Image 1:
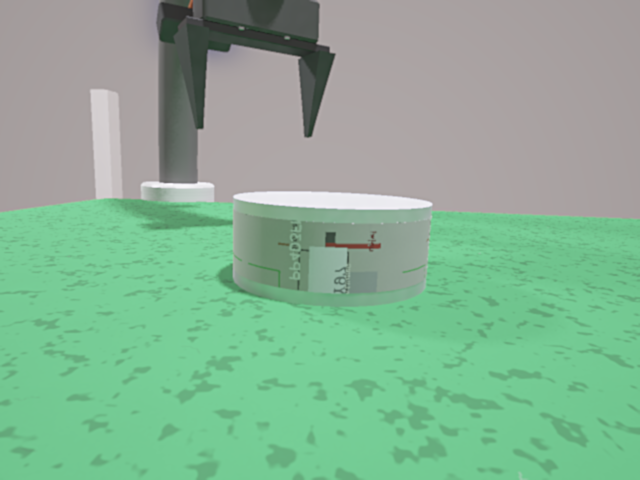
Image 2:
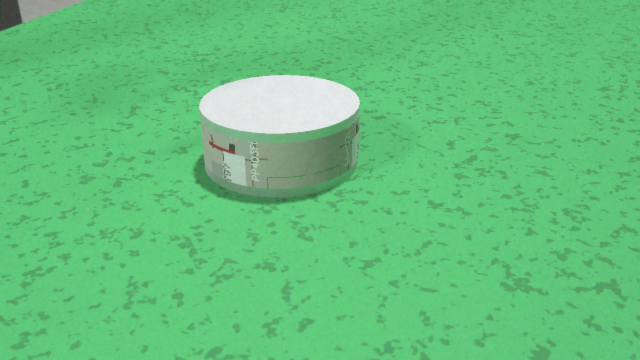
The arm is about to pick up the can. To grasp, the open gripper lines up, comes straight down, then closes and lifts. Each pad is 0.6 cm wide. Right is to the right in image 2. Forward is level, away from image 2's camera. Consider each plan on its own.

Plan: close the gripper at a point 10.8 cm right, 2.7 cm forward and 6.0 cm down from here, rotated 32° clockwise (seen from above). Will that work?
No.

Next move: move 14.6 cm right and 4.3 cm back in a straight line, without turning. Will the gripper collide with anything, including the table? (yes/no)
no

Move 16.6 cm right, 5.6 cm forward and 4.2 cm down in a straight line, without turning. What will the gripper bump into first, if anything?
The can
